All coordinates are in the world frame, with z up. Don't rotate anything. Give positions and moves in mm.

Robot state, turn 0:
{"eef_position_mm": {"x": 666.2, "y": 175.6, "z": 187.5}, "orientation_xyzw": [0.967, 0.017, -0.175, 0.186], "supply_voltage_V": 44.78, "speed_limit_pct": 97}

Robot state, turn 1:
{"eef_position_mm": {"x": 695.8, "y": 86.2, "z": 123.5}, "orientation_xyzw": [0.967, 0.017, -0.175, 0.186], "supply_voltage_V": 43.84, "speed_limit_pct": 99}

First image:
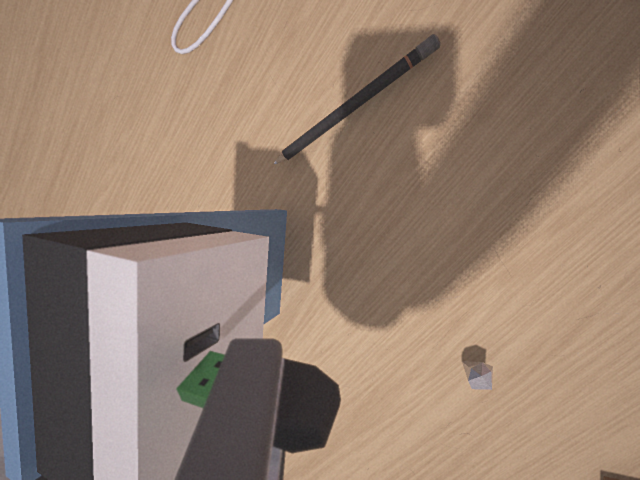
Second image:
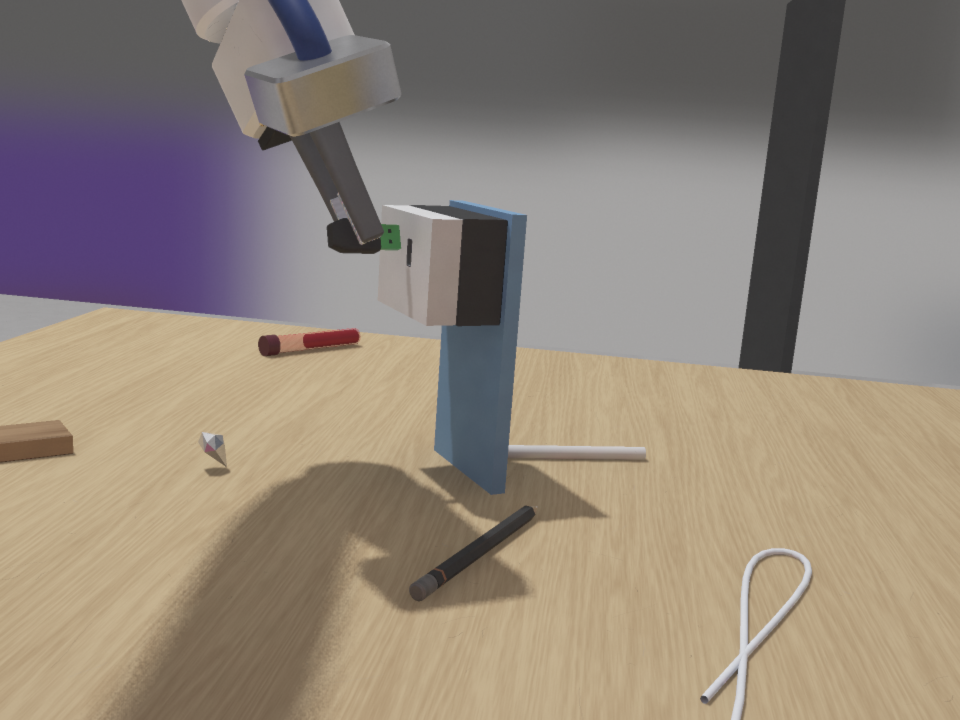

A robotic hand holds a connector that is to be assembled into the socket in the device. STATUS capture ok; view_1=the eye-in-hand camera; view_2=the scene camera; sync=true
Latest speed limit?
99%
